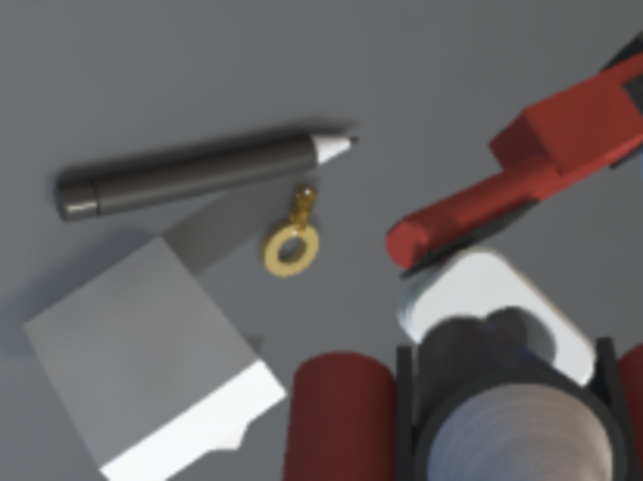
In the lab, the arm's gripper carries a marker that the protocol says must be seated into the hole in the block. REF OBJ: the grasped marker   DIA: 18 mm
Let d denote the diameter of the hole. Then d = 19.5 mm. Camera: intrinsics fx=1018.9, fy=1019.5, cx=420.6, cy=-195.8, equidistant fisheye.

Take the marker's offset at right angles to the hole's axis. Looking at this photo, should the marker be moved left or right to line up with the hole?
It should be moved right.

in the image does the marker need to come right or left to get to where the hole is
right

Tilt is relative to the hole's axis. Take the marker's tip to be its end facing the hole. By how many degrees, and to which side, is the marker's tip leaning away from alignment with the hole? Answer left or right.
4 degrees, right
